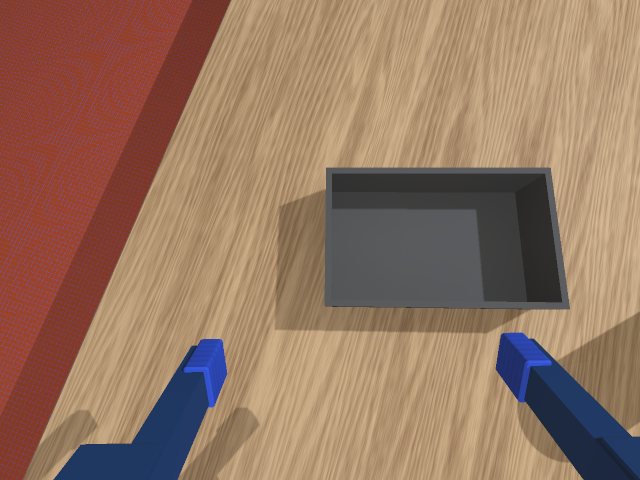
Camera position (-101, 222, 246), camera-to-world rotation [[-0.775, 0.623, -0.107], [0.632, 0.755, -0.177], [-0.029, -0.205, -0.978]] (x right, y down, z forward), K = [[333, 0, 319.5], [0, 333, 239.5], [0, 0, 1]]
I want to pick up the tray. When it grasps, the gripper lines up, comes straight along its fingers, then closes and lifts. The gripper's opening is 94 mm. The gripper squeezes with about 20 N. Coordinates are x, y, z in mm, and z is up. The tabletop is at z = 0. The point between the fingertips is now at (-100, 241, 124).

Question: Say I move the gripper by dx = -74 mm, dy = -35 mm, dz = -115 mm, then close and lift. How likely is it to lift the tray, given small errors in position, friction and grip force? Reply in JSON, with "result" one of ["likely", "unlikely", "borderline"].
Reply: {"result": "borderline"}

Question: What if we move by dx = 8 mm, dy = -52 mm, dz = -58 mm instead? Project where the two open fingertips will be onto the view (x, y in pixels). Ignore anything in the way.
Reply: (190, 274) and (363, 270)

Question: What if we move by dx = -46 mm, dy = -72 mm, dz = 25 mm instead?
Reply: (187, 97) and (475, 86)

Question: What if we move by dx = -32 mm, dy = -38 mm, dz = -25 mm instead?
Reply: (250, 234) and (459, 228)

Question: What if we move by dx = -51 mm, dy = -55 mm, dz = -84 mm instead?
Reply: (279, 216) and (427, 212)

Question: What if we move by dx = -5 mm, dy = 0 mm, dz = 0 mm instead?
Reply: (236, 347) and (507, 342)

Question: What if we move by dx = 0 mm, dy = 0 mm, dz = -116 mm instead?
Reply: (277, 333) and (413, 330)

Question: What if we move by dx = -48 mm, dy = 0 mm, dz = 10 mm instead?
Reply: (331, 266) and (616, 259)

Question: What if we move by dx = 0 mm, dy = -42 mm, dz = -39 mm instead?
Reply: (199, 274) and (393, 269)
